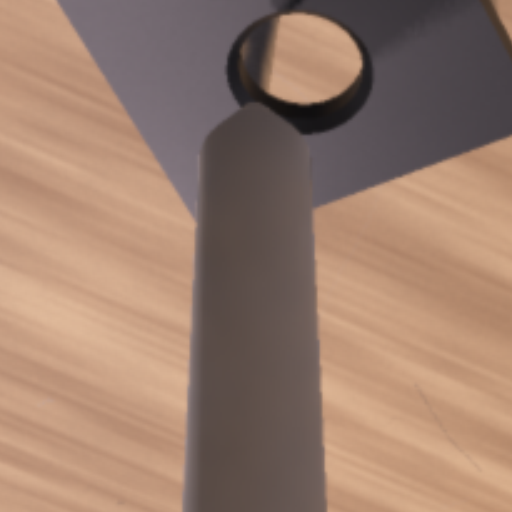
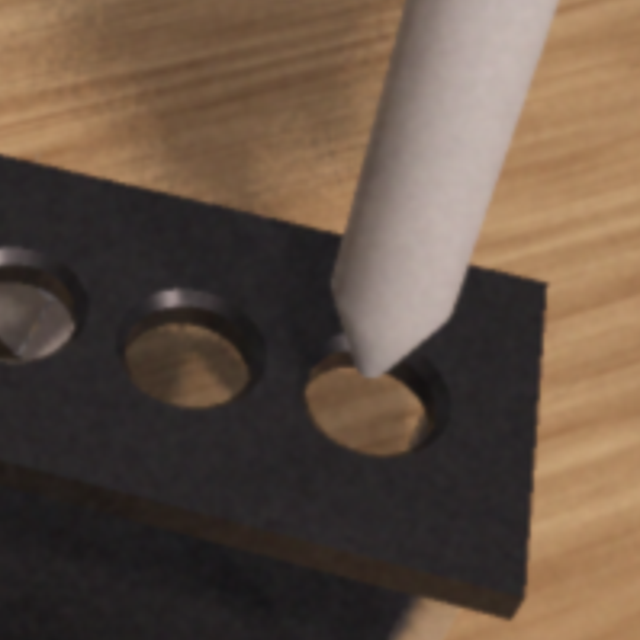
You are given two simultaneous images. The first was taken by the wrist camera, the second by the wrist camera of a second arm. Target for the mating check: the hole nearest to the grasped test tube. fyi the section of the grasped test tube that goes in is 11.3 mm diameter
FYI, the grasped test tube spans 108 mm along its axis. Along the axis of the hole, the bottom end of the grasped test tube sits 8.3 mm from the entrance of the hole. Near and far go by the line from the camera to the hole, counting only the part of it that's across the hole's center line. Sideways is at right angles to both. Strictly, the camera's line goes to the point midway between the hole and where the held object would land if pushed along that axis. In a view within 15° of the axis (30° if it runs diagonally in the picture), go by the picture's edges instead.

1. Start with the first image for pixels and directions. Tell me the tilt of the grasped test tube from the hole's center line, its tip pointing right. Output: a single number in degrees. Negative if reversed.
-4

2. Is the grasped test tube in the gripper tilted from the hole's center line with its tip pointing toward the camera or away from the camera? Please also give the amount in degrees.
Away, 5°

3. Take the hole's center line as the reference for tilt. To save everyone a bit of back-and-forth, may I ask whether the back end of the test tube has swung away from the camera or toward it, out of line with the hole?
Toward
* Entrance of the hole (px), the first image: (299, 73)
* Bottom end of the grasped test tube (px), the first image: (254, 113)
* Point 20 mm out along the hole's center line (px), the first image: (286, 180)
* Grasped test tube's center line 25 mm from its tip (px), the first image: (254, 241)
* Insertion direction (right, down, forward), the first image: [0.08, -0.49, 0.87]
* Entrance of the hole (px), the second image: (373, 393)
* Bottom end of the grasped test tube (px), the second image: (369, 367)
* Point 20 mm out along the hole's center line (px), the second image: (423, 266)
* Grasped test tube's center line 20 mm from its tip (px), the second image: (416, 211)
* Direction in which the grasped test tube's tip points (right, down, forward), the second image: [-0.04, 0.73, 0.68]
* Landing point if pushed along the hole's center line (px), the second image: (350, 416)
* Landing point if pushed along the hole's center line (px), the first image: (261, 71)

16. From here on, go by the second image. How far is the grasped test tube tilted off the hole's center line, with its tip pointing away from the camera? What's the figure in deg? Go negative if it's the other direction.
-6

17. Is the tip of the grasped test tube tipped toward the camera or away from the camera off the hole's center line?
Toward
